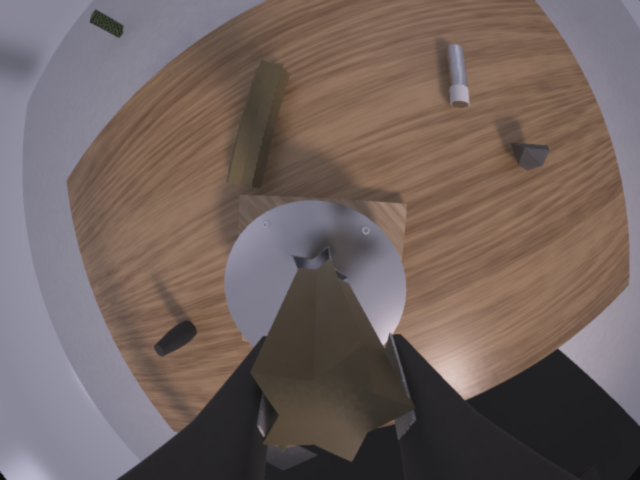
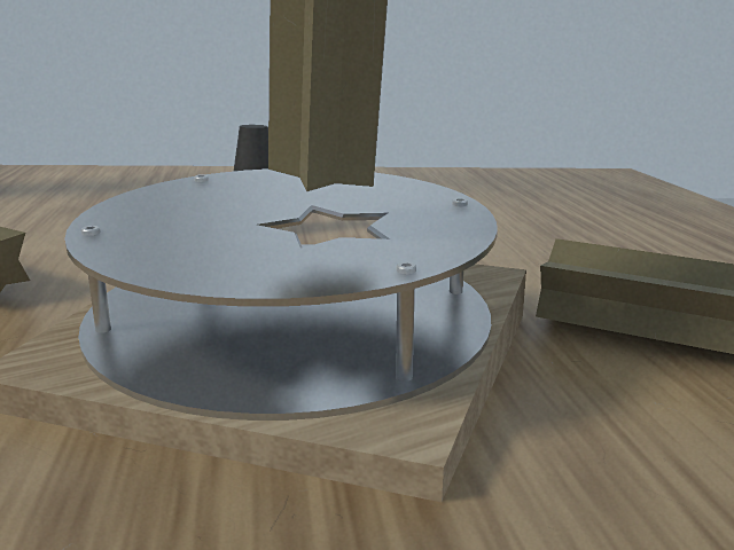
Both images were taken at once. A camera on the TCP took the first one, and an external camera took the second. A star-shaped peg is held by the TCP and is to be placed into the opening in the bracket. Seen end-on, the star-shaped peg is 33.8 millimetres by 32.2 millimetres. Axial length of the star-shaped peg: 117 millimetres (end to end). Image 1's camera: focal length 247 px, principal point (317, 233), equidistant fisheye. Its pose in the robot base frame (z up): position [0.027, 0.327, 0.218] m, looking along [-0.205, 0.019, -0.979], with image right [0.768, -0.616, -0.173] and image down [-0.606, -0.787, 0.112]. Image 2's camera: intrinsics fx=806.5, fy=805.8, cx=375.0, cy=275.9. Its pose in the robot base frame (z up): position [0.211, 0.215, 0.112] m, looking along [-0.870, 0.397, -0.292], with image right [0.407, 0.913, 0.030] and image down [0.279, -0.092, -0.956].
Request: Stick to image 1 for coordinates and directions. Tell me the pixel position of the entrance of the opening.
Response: (316, 276)

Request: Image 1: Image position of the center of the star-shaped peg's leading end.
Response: (321, 283)

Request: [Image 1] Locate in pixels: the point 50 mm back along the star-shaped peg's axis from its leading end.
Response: (322, 309)

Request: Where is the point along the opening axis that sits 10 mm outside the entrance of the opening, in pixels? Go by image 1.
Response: (315, 280)

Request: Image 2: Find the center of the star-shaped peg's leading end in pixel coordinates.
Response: (325, 172)

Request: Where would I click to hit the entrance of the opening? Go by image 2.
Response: (329, 225)

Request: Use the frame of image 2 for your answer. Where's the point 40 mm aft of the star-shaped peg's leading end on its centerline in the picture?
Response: (331, 41)

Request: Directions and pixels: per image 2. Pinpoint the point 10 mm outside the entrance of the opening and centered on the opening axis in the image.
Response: (329, 195)

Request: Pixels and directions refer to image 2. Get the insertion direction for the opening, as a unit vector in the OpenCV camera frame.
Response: [-0.01, 0.93, 0.36]

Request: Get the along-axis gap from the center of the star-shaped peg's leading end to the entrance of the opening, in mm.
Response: 19 mm

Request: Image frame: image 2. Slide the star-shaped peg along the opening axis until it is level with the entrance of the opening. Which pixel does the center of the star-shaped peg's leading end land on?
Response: (326, 229)

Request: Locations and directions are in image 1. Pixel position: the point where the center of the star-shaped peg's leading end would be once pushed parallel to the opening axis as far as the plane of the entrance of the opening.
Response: (323, 275)

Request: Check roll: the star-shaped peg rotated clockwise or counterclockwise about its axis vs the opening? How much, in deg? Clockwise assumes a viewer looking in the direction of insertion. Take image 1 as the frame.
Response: Counterclockwise, 3°

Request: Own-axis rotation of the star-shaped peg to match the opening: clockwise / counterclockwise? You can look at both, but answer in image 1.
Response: Clockwise

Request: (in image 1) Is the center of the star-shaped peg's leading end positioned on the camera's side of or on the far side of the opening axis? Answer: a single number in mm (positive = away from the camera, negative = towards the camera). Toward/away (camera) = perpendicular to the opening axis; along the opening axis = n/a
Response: -2

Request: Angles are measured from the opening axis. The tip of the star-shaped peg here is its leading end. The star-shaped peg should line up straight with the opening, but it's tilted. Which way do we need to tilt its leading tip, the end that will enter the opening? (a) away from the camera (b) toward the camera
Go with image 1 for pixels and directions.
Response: b

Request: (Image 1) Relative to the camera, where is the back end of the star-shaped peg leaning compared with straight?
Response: Toward the camera

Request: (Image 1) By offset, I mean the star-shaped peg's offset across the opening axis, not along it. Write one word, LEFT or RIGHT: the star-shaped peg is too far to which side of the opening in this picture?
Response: RIGHT

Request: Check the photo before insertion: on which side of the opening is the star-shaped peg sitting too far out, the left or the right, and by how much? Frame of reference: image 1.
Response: The right, 5 mm

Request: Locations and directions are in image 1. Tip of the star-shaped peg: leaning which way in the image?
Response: Left

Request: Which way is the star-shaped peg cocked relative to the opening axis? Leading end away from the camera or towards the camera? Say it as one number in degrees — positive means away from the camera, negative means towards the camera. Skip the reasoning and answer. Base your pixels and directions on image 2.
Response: +7

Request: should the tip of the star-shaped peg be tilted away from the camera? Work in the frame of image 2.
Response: no
